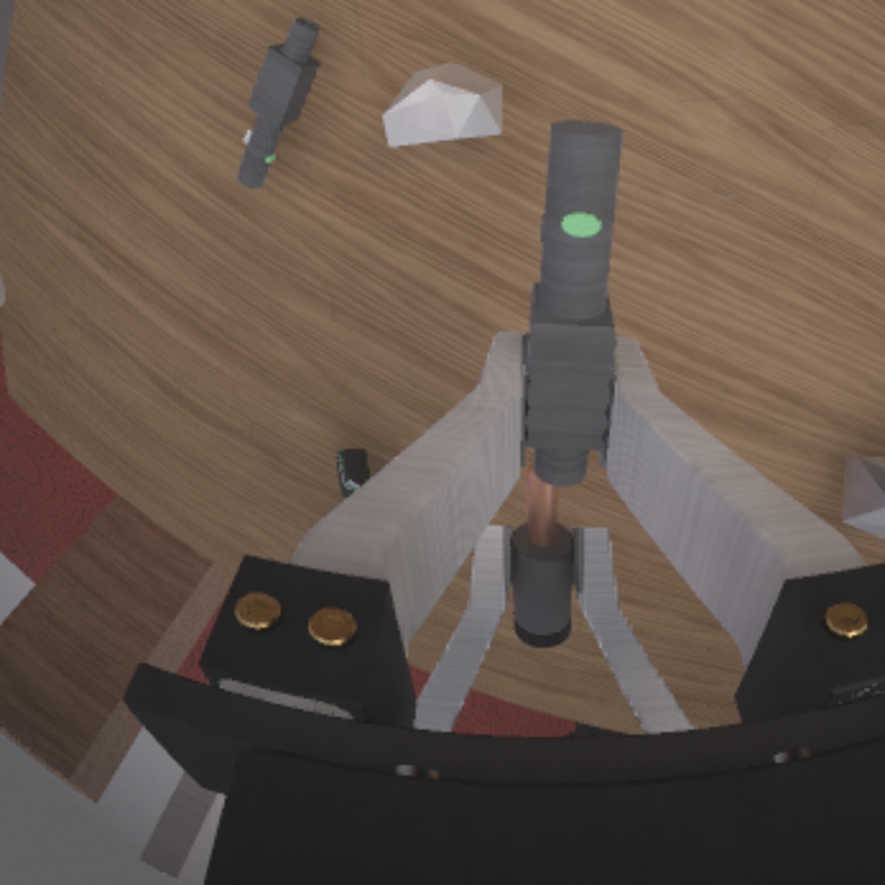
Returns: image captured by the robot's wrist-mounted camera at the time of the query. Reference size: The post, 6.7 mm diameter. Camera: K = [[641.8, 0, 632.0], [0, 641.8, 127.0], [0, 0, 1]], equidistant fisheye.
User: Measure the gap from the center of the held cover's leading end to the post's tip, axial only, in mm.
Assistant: 0.4 mm
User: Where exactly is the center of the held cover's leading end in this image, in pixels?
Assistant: [560, 470]
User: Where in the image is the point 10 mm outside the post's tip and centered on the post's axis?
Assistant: [543, 431]
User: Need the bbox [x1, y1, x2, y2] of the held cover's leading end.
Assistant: [533, 453, 586, 487]
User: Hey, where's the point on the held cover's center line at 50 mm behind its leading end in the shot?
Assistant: [576, 251]
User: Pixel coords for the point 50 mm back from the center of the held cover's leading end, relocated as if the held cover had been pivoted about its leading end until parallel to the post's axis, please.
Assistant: [569, 251]
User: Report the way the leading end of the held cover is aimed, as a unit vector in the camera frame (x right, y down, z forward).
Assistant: [-0.10, 0.98, 0.19]
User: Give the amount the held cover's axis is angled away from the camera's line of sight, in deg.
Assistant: 48 degrees
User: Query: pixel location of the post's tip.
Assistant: [543, 467]
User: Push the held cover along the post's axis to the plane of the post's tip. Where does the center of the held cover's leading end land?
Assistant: [560, 471]
